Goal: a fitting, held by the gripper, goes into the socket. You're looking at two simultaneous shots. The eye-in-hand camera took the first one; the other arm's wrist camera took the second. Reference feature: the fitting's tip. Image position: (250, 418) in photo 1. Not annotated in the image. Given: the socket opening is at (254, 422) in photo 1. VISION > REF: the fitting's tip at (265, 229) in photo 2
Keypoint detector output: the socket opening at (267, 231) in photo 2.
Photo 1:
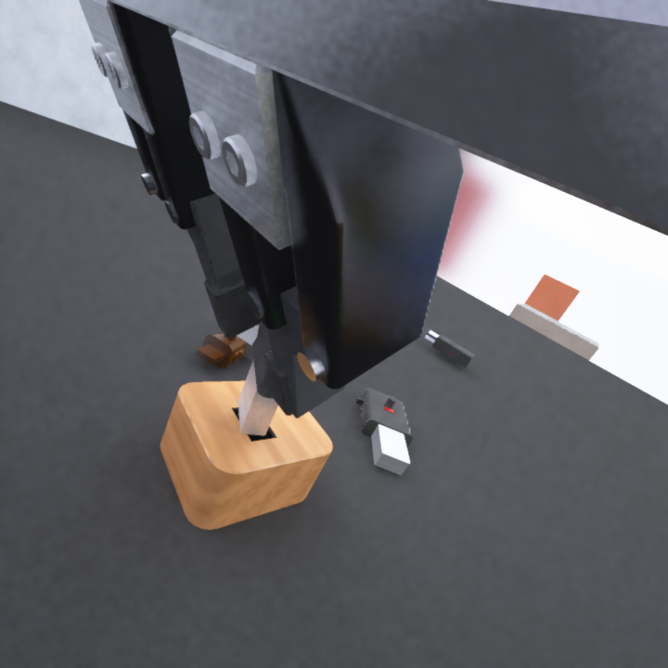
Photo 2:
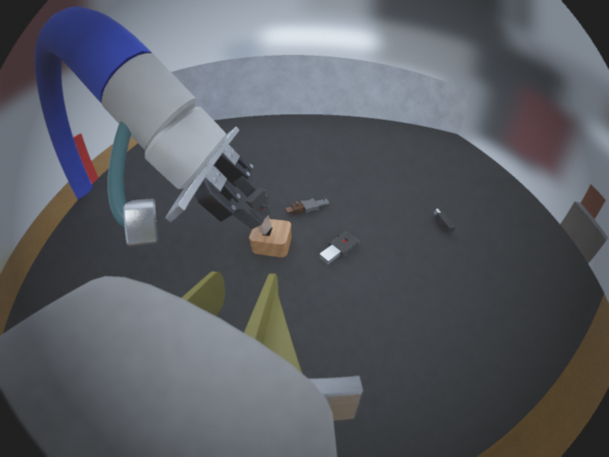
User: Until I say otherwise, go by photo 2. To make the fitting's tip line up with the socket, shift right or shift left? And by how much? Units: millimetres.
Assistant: 1.6 mm right

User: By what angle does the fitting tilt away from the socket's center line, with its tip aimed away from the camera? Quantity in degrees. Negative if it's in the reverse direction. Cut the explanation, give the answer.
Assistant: 2.0

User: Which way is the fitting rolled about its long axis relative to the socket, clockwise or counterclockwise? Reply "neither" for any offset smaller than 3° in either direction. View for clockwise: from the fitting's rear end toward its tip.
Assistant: Clockwise

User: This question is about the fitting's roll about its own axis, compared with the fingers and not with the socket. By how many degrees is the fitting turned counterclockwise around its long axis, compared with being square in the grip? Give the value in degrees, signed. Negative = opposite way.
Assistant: -25.9

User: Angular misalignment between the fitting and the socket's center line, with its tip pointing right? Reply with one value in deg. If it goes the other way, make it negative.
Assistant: 7.1

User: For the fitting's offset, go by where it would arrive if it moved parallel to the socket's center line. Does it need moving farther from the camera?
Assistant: No.

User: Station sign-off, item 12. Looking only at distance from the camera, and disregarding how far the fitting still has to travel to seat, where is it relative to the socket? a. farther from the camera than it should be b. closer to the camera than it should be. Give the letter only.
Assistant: a
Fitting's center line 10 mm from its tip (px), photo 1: (260, 394)
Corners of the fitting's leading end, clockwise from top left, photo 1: (238, 402), (260, 405), (264, 435), (240, 433)
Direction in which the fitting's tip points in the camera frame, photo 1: [-0.38, 0.80, 0.46]
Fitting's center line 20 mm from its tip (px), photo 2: (261, 216)
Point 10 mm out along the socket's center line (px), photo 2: (266, 224)
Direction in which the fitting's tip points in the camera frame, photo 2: [0.09, 0.68, 0.73]
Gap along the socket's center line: 1.7 mm
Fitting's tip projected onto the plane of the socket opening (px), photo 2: (266, 231)
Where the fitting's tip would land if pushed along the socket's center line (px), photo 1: (248, 423)
